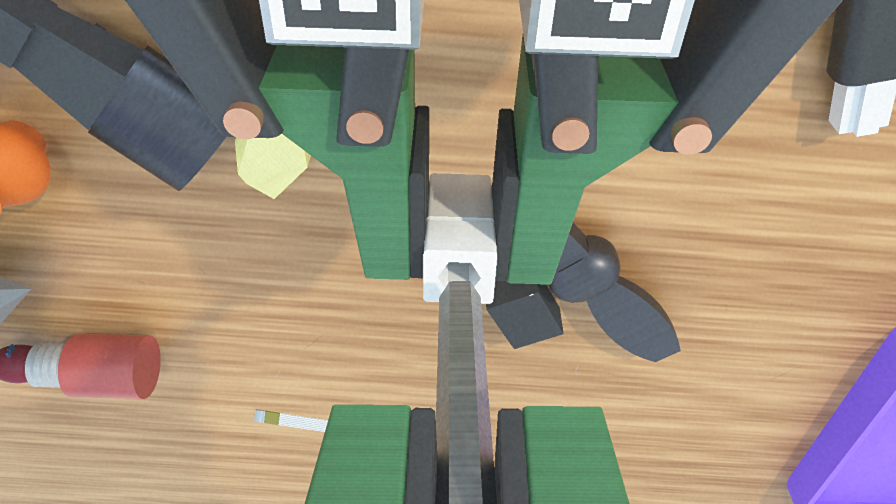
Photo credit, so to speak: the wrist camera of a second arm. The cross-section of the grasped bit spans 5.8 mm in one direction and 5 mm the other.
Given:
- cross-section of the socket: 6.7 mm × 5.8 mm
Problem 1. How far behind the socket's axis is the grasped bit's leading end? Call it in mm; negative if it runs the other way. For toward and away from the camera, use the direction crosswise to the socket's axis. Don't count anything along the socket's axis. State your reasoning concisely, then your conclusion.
Tip at (459, 295), socket at (459, 277)
Gap along the axis ≈ 6.8 mm
Pushed straight in, it lands at (459, 266)
Its miss has a component of 11.3 px toward the viewer
Scale that way ≈ 5.29 px/mm
Offset = 11.3 / 5.29 = 2.1 mm
Answer: -2.1

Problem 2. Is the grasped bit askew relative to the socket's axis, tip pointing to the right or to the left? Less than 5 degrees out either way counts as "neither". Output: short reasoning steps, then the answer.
Tip at (459, 295)
30 mm back along its center line: (463, 446)
If it were straight, that would be at (459, 478)
The difference has a component of 3.8 px to the right
At about 9.73 px/mm, that's 3.8 / 9.73 = 0.4 mm
Its tail end leans asin(0.4 / 30) = 1° that way, so its tip points to the left
Answer: neither

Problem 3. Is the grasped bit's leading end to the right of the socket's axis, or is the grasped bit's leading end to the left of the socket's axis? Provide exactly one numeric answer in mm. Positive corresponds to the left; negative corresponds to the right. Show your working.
Tip at (459, 295), socket at (459, 277)
Gap along the axis ≈ 6.8 mm
Pushed straight in, it lands at (459, 266)
Its miss has a component of 0.7 px to the right
Scale that way ≈ 6.67 px/mm
Offset = 0.7 / 6.67 = 0.1 mm
Answer: -0.1

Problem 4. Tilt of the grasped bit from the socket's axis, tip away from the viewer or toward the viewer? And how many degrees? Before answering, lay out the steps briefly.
Tip at (459, 295)
30 mm back along its center line: (463, 446)
If it were straight, that would be at (459, 478)
The difference has a component of 29.1 px toward the viewer
At about 6.09 px/mm, that's 29.1 / 6.09 = 4.8 mm
Its tail end leans asin(4.8 / 30) = 9° that way, so its tip points away from the viewer
Answer: away, 9 degrees
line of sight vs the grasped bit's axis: 30 degrees
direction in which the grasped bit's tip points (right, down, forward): [0.00, -0.45, 0.89]
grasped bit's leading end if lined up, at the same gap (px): (459, 307)
